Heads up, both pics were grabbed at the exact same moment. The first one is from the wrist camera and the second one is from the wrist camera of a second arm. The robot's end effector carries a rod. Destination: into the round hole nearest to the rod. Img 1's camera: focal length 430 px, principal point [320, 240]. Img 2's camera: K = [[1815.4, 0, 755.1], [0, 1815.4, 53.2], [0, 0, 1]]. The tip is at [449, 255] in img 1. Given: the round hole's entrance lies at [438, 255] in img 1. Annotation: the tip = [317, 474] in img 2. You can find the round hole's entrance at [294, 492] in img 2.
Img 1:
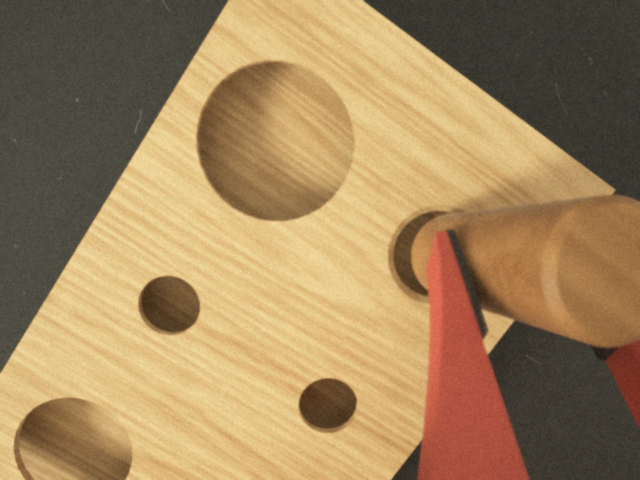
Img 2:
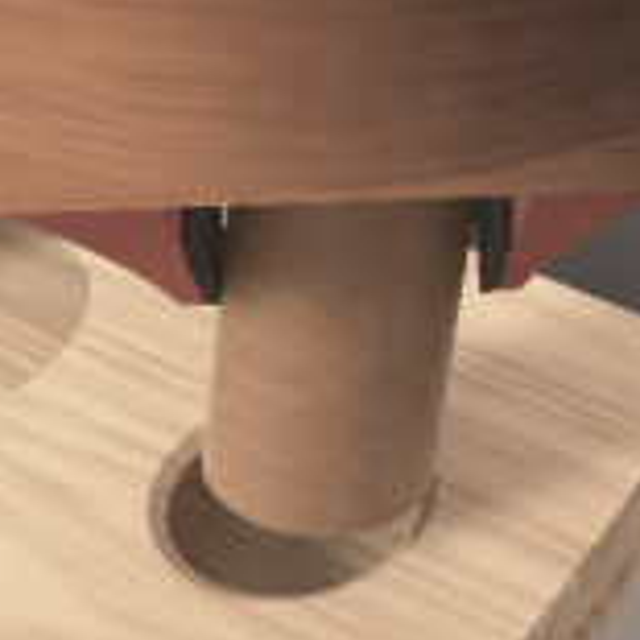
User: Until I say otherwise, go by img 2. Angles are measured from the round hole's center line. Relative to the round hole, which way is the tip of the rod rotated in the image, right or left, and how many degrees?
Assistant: Left, 8 degrees
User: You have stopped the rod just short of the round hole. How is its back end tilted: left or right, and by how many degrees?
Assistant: Right, 8°
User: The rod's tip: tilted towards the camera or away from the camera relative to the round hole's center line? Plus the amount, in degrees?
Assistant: 8 degrees towards
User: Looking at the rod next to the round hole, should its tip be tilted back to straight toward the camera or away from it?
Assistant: Its tip should be tilted back away from the camera.
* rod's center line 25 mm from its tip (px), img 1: [490, 259]
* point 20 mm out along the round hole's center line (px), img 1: [458, 269]
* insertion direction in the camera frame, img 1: [-0.01, -0.15, 0.99]
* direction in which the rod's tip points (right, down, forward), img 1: [-0.14, 0.00, 0.99]
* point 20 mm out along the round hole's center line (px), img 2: [288, 364]
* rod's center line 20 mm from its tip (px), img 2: [337, 329]
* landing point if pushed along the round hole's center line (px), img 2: [318, 488]
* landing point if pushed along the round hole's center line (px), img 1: [446, 254]
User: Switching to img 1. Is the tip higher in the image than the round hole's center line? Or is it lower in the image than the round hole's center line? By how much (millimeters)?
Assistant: 0.4 mm higher
